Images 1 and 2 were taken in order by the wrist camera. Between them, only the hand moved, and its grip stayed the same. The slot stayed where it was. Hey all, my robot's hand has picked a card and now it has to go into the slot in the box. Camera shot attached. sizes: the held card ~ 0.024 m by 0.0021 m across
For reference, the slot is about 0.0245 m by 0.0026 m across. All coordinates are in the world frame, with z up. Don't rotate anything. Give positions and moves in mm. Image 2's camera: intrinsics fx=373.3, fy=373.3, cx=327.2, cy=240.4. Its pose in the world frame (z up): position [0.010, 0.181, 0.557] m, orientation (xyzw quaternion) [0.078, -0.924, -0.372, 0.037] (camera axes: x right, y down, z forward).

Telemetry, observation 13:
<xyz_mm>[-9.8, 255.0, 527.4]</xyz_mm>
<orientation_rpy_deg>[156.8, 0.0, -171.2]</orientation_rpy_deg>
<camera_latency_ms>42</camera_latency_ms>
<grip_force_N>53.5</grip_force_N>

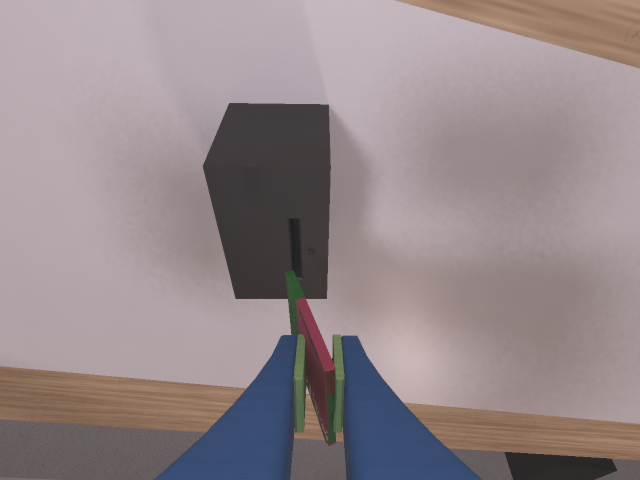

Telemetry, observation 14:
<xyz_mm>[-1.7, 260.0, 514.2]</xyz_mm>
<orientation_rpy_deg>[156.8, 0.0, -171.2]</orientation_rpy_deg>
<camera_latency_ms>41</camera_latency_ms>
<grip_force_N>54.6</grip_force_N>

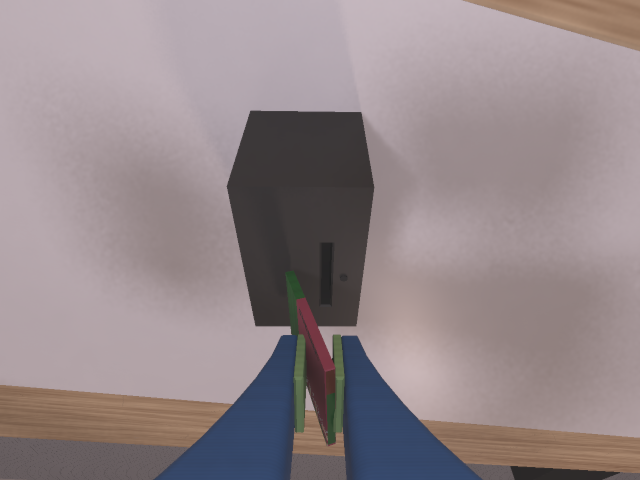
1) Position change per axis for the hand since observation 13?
[8.1, 5.0, -13.2]

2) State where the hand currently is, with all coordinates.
[-1.7, 260.0, 514.2]
